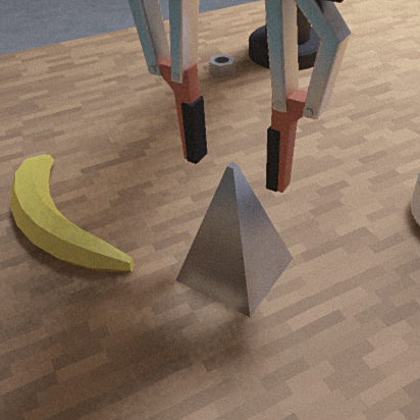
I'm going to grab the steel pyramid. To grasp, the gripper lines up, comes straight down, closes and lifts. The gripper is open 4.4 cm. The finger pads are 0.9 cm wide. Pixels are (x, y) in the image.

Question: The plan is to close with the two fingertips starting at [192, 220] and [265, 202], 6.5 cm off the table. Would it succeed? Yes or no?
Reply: No
